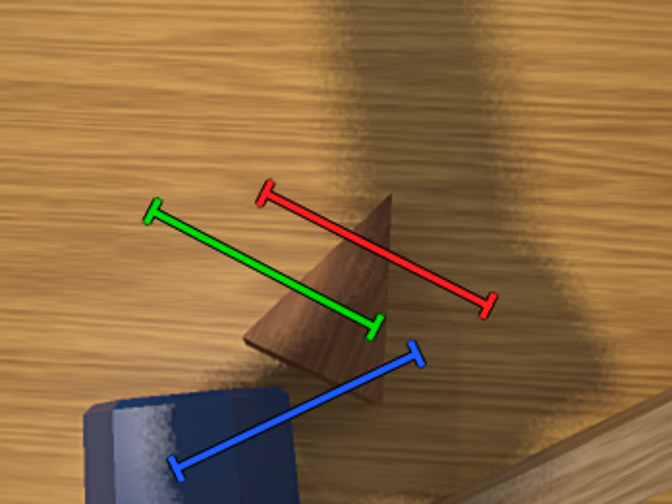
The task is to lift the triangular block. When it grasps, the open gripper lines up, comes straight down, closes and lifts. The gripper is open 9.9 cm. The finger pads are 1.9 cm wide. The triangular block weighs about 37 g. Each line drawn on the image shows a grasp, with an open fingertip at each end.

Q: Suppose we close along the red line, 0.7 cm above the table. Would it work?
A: Yes
